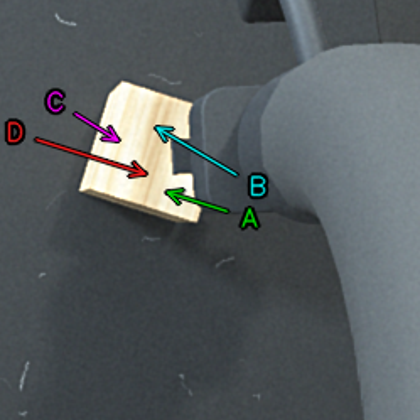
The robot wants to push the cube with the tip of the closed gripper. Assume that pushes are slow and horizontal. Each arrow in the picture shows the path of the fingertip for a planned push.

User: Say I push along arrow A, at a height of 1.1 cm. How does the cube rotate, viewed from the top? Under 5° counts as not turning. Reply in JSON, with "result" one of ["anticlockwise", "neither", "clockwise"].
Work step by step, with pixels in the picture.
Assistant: The push goes from [227, 211] to [167, 192].
In the picture, it goes mostly left.
The center of mass is at [150, 155]. Projected to the push's height, it's at [145, 157].
The push's line passes below the center of mass.
Pushing left, below the center of mass, turns it clockwise.
Answer: {"result": "clockwise"}
